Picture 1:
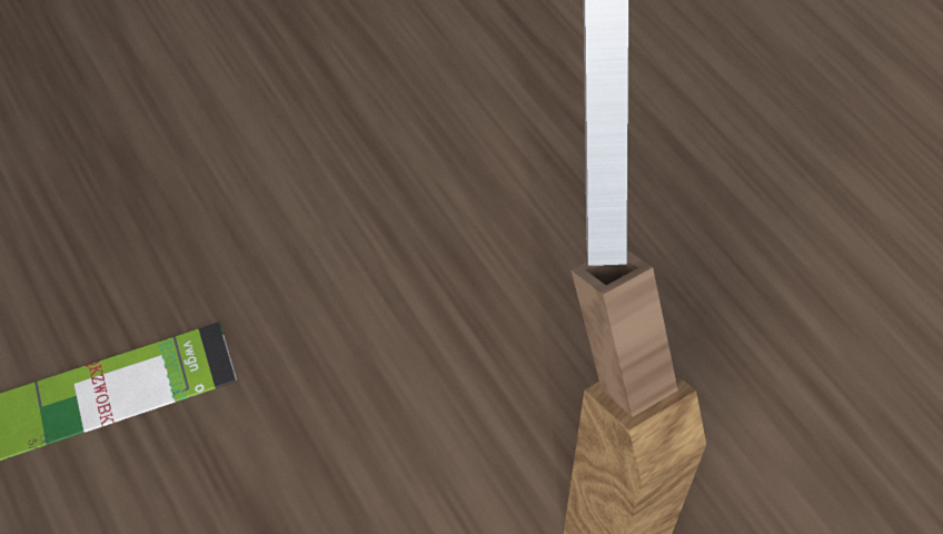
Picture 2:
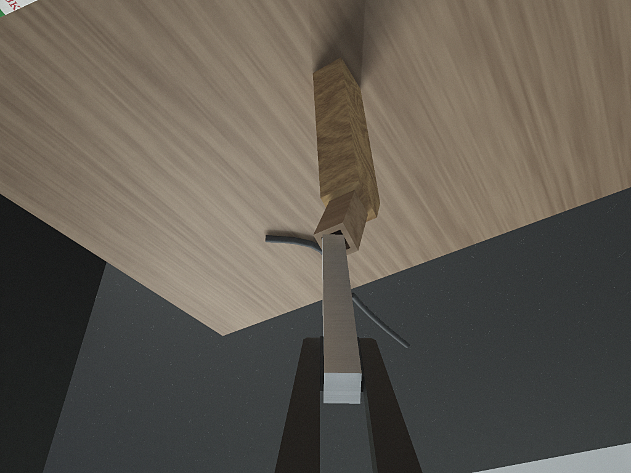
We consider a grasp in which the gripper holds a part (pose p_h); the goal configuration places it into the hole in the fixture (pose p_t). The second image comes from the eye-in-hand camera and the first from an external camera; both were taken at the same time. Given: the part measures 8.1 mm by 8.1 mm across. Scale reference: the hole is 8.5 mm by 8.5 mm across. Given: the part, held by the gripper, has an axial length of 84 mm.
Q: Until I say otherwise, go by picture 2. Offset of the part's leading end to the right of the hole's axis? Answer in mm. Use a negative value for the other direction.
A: -0.7
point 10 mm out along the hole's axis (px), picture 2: [331, 254]
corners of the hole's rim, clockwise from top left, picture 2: [320, 237], [340, 229], [350, 248], [331, 255]
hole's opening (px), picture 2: [335, 242]
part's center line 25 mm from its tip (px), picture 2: [334, 273]
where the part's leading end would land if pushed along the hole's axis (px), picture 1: [608, 267]
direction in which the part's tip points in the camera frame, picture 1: [0.06, 0.87, 0.49]
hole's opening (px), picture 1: [611, 268]
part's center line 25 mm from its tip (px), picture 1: [605, 149]
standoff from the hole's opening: 3.1 mm
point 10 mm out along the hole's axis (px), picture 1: [602, 231]
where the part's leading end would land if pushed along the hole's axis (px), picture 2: [334, 240]
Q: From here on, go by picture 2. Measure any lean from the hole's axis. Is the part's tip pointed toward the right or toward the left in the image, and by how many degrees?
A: Toward the left, 9°
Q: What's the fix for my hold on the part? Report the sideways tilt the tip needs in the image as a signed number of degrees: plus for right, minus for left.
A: 9°
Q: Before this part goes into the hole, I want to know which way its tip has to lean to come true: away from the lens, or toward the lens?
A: Toward the lens
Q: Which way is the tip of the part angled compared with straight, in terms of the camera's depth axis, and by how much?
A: Away from the camera, 8°
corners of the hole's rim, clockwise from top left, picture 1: [584, 269], [616, 252], [638, 267], [606, 285]
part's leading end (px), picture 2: [333, 244]
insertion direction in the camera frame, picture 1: [0.25, 0.80, 0.54]
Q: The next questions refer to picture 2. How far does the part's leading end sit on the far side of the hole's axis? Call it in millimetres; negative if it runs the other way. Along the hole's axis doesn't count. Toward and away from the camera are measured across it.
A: -0.6
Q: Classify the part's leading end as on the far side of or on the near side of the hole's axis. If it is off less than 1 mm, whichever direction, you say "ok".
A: ok
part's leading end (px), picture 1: [606, 255]
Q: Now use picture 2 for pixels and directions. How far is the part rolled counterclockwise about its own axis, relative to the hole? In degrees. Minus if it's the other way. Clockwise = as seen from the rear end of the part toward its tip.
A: -29
